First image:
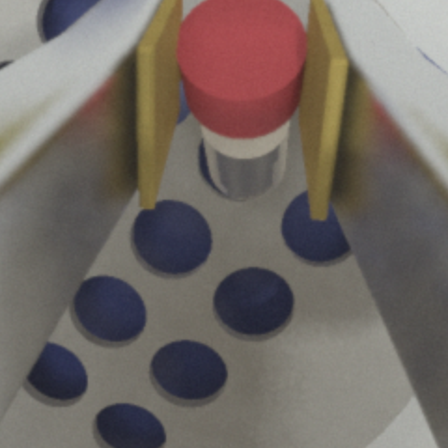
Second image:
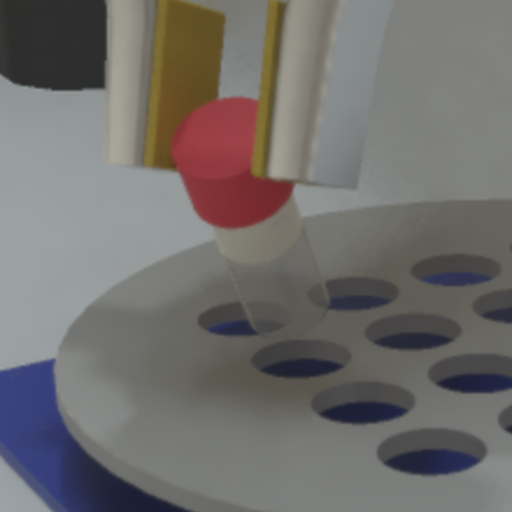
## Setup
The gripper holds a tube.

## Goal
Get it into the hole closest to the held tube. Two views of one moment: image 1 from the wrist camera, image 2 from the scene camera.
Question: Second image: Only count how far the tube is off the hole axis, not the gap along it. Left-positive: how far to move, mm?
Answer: -1.8 mm
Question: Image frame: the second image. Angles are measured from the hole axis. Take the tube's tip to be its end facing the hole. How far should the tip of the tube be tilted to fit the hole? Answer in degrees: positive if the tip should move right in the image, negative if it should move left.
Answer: -12°
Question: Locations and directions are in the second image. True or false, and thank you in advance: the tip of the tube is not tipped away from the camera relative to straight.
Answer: False
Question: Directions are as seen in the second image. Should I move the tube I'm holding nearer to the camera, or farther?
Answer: I should move it nearer.
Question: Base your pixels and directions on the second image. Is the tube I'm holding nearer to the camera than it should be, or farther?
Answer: It's farther than it should be.
